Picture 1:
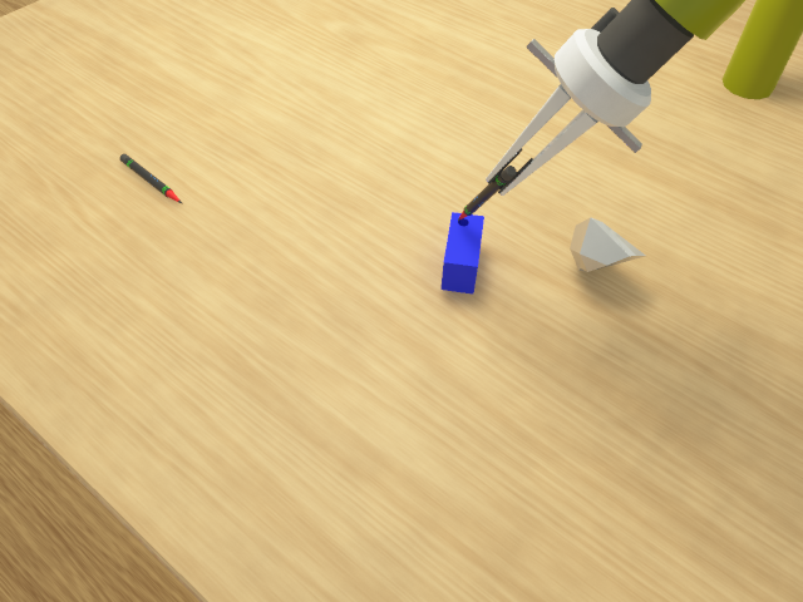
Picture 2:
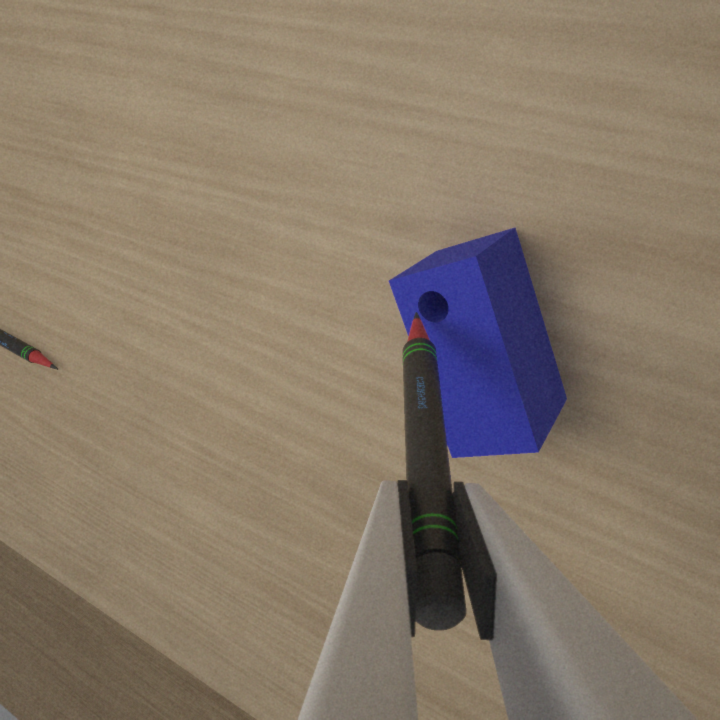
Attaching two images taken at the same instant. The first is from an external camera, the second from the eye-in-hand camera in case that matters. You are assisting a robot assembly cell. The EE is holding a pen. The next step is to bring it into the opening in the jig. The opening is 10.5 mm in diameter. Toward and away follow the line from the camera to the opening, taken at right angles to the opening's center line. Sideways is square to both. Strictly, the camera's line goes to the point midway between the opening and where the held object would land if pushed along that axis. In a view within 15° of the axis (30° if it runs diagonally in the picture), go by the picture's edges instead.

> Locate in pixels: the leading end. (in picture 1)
(458, 220)

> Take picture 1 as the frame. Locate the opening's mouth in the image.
(463, 222)

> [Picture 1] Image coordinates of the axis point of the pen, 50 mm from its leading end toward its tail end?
(481, 198)

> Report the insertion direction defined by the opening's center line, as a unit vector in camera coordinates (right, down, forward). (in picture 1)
[-0.02, 0.63, 0.78]

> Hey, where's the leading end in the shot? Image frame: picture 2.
(416, 313)

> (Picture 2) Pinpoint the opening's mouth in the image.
(433, 306)

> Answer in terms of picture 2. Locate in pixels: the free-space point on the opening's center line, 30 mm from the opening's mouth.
(389, 341)

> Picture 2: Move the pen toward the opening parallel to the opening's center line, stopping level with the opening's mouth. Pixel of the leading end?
(419, 311)

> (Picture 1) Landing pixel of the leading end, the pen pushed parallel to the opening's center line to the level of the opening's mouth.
(457, 221)

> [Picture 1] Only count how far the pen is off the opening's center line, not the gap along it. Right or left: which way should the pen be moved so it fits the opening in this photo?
right

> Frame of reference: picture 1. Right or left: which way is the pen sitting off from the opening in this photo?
left

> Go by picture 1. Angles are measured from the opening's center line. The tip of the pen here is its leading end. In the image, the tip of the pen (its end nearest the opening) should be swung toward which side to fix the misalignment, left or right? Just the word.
right

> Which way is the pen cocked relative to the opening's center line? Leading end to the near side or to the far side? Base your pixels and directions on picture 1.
far side

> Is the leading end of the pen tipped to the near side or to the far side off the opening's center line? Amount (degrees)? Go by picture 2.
far side, 15°

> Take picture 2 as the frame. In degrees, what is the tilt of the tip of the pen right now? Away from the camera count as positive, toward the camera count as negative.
+15°
